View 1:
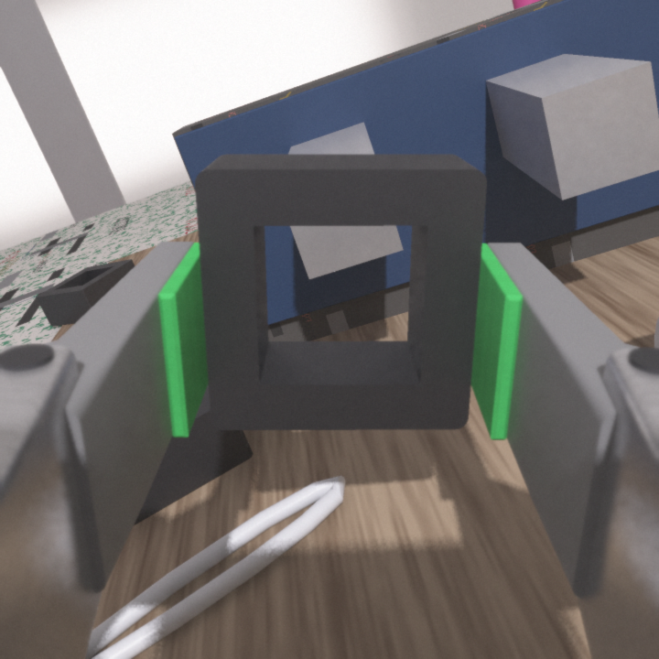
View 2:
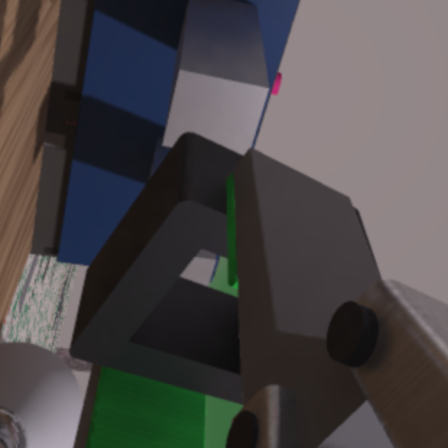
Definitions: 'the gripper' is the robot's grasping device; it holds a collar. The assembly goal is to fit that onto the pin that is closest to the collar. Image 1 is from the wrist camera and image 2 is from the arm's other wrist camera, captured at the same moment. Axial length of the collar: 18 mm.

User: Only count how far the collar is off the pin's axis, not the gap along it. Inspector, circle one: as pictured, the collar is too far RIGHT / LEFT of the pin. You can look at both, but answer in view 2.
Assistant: Right

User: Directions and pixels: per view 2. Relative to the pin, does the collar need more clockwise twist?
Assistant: No.

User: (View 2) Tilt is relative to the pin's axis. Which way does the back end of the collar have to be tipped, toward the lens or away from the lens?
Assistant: Toward the lens

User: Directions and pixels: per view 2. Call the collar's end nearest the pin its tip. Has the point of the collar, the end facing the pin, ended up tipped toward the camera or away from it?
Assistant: Toward the camera

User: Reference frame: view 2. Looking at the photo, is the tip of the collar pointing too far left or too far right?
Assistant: It's pointing too far left.

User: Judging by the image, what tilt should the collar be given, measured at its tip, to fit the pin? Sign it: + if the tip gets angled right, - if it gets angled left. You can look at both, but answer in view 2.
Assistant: 2°

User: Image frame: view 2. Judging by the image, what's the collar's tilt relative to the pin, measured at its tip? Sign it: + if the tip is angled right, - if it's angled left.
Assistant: -2°
